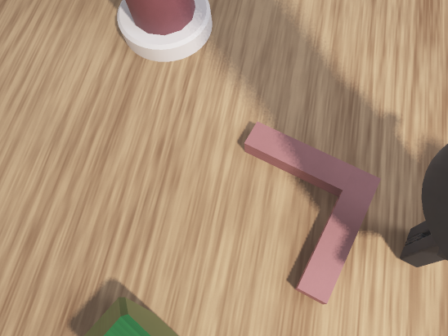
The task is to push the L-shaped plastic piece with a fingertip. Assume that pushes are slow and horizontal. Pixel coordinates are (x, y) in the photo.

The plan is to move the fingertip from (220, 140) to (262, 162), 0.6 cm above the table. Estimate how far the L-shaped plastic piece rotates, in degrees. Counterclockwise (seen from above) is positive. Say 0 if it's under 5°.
0

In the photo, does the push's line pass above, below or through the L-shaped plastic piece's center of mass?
Through it

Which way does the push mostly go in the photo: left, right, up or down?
right
